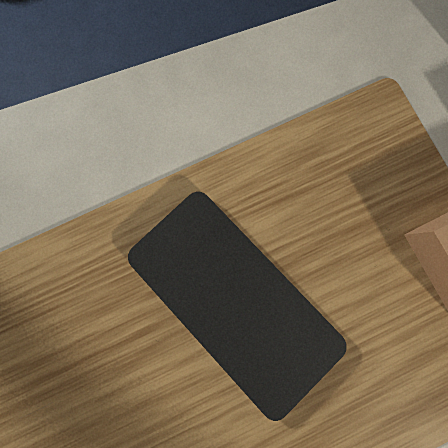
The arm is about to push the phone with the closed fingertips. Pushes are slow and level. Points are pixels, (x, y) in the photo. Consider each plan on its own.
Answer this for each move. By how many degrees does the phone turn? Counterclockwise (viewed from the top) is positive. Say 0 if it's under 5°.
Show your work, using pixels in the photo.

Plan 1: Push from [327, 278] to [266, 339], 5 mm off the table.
Center of mass: [234, 299]
Looking along the push, its line passes 36 mm left of the center of mass.
Pushing on the left turns it clockwise.
Answer: -28

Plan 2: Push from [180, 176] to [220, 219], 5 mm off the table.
Center of mass: [234, 299]
Looking along the push, its line passes 34 mm left of the center of mass.
Pushing on the left turns it clockwise.
Answer: -9

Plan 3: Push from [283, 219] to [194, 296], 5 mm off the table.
Center of mass: [234, 299]
Looking along the push, its line passes 21 mm right of the center of mass.
Pushing on the right turns it counterclockwise.
Answer: 38

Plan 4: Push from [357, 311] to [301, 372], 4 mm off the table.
Center of mass: [234, 299]
Looking along the push, its line passes 70 mm left of the center of mass.
Pushing on the left turns it clockwise.
Answer: -24

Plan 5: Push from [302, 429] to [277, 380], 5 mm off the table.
Center of mass: [234, 299]
The line of the push goes through the center of mass.
That leaves almost no lever to turn it.
Answer: 0
